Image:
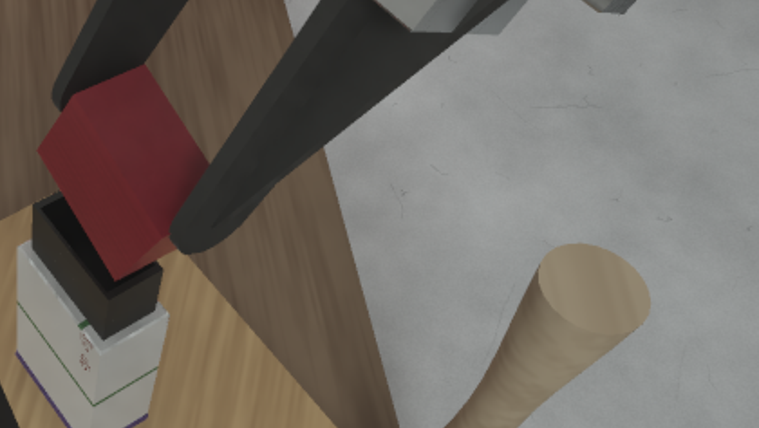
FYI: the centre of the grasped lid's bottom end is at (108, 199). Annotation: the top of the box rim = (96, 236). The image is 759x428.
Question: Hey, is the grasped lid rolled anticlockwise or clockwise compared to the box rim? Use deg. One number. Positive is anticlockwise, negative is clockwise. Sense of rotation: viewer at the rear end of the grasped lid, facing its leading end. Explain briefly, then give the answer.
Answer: Across its leading end, its midline runs from (69, 135) to (148, 264)
Matched to the box rim, that would run from (69, 135) to (148, 264)
So it's rolled about 0°
Answer: 0

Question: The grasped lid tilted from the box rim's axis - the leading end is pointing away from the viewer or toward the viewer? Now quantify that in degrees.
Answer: 11 deg away

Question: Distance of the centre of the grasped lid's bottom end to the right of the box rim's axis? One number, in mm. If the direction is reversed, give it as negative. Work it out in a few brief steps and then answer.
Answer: Leading end at (108, 199), box rim at (96, 236)
Gap along the axis ≈ 12.2 mm
Pushed straight on, it lands at (104, 228)
Its miss has a component of 7.1 px to the right
Scale that way ≈ 4.15 px/mm
Offset = 7.1 / 4.15 = 1.7 mm
Answer: 1.7

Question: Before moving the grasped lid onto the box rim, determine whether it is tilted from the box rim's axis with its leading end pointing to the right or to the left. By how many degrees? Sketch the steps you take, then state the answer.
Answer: Leading end at (108, 199)
20 mm back along its center line: (138, 164)
If it were straight, that would be at (114, 145)
The difference has a component of 26.1 px to the right
At about 4.61 px/mm, that's 26.1 / 4.61 = 5.7 mm
Its rear end leans asin(5.7 / 20) = 17° that way, so its leading end points to the left
Answer: 17 deg left

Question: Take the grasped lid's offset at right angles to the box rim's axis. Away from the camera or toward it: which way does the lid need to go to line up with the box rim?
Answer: toward

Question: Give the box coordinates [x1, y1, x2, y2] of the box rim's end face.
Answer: [32, 176, 163, 300]
